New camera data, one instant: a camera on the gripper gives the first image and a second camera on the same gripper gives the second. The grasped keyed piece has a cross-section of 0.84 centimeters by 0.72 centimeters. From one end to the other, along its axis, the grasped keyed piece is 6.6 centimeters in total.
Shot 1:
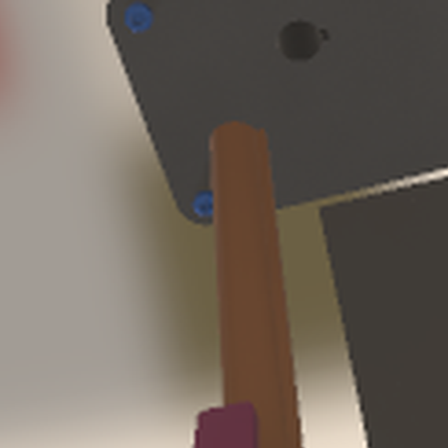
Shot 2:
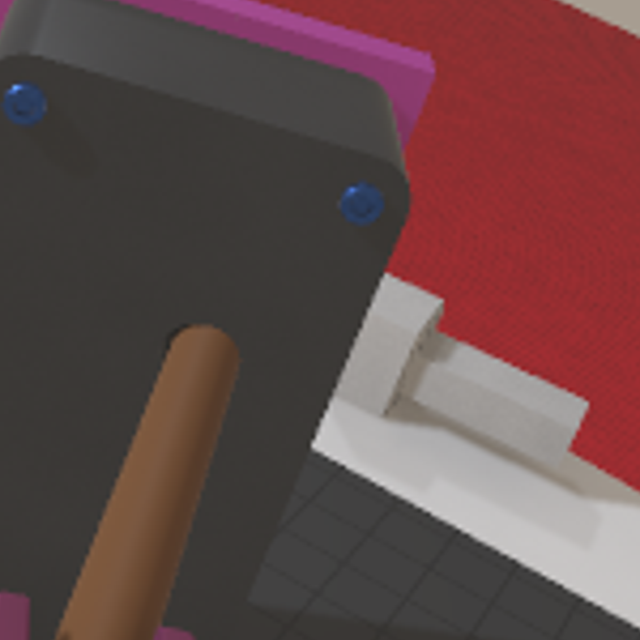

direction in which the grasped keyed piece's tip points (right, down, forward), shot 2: [0.22, -0.43, 0.87]
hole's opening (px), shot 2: (192, 352)
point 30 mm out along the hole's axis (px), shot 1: (315, 136)
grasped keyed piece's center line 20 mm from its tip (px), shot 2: (170, 455)
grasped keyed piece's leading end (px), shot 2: (204, 357)
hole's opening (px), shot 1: (299, 41)
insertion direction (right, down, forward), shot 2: [0.09, -0.48, 0.87]
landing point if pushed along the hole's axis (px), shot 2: (209, 259)
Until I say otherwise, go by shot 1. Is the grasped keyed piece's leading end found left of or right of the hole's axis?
left
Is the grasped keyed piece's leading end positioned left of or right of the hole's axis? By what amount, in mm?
12 mm left
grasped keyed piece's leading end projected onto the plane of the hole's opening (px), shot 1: (232, 68)
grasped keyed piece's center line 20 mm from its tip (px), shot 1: (241, 237)
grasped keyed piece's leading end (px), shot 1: (234, 140)
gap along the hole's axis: 23 mm
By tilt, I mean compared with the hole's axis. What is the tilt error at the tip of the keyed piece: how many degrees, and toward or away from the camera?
8.0° toward the camera
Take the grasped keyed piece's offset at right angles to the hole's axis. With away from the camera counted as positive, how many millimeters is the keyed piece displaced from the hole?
4 mm
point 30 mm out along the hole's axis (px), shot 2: (184, 497)
